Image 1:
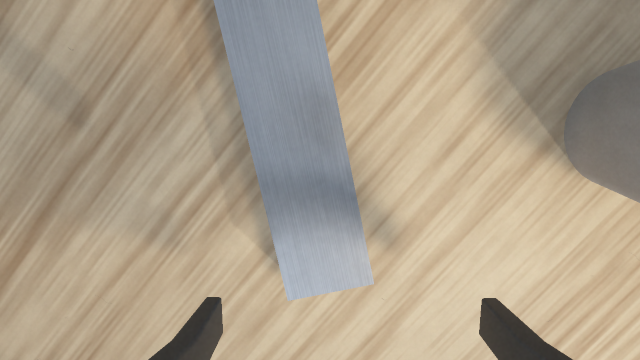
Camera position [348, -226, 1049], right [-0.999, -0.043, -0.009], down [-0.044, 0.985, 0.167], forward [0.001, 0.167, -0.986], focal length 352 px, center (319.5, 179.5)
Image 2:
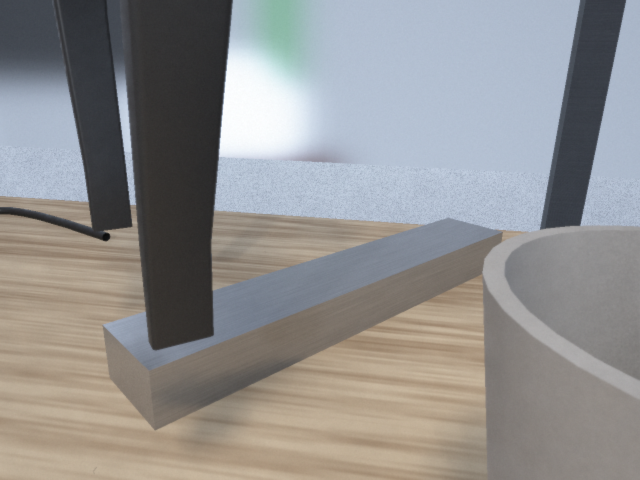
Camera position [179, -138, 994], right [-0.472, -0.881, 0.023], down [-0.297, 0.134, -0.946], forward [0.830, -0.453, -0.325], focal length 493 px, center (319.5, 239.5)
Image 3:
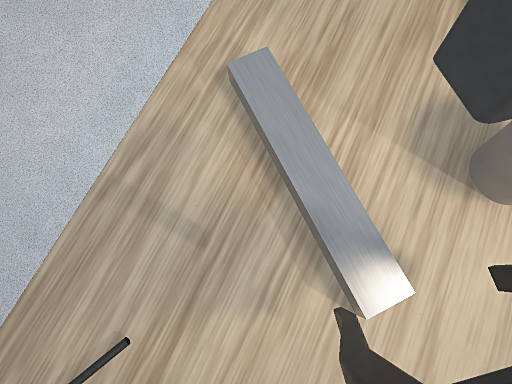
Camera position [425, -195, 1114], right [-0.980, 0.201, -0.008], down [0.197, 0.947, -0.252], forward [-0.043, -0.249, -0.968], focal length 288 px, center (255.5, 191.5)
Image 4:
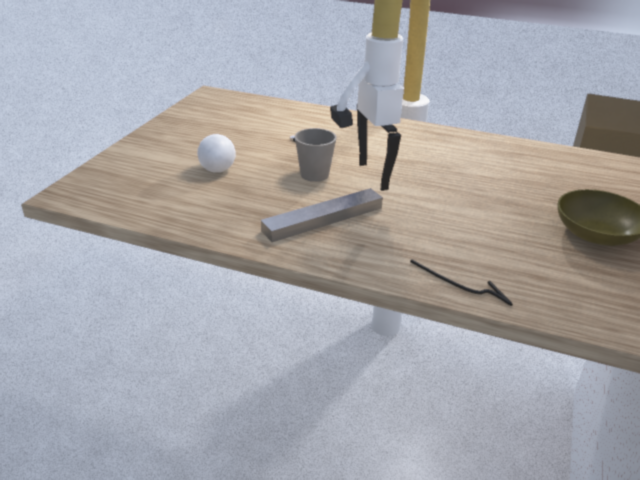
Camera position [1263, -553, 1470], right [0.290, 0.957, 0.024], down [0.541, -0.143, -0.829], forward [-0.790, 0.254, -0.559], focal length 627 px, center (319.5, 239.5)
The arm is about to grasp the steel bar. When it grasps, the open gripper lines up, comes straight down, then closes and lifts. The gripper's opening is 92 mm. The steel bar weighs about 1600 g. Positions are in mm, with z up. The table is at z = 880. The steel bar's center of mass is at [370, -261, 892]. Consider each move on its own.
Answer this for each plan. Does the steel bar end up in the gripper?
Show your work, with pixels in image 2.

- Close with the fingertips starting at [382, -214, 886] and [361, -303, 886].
Open fingertips: [253, 306] and [427, 289]
Their height above the table: 6 mm
Way in: a finger hits the steel bar at [244, 281].
Answer: No.

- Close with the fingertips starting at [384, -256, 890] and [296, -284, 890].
Open fingertips: [329, 281] and [497, 350]
Their height above the table: 10 mm
Way in: a finger hits the steel bar at [333, 253].
Answer: No.
